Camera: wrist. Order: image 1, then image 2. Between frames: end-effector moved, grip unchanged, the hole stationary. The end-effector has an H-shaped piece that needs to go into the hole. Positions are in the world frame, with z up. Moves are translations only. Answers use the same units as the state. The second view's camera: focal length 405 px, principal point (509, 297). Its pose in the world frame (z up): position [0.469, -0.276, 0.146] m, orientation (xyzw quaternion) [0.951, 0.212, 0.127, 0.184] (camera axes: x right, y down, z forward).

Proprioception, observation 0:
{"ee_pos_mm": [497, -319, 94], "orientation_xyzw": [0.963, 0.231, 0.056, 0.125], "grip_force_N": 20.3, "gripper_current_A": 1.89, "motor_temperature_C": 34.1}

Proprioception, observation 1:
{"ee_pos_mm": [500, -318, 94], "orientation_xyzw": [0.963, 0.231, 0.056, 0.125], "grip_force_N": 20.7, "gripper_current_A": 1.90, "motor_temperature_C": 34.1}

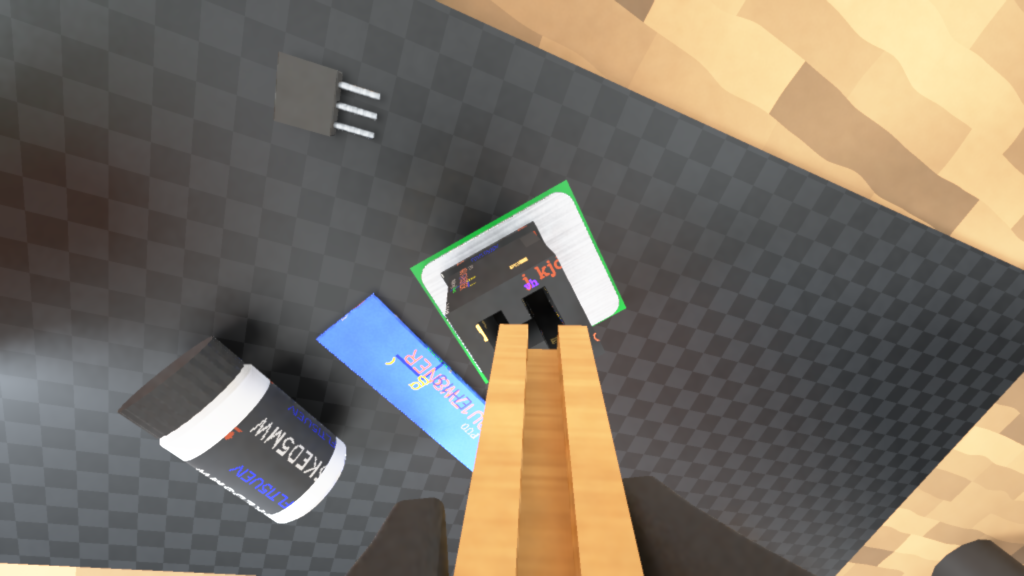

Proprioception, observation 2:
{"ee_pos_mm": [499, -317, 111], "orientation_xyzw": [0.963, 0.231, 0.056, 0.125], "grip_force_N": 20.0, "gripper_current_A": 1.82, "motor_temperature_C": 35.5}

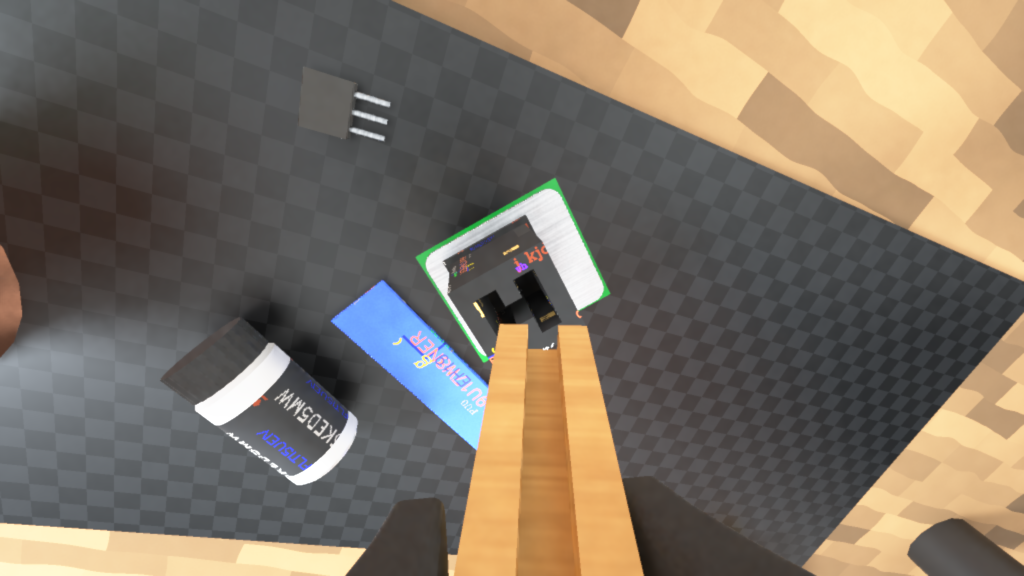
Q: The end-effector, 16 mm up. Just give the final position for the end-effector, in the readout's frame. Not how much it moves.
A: [499, -317, 127]

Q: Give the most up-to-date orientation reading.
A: [0.963, 0.231, 0.056, 0.125]

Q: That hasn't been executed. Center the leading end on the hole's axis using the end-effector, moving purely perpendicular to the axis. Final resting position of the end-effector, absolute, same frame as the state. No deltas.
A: [498, -318, 111]

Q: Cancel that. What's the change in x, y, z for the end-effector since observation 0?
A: [2, 2, 17]
